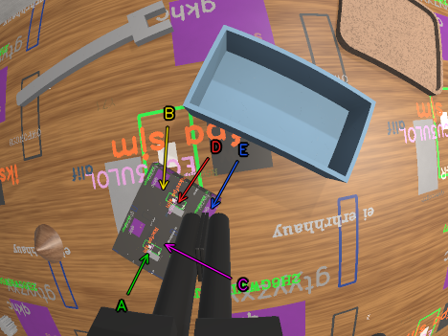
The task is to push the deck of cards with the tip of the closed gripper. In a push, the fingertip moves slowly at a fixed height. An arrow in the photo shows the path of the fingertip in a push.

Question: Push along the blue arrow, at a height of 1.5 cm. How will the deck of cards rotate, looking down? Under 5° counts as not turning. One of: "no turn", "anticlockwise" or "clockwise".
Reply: clockwise
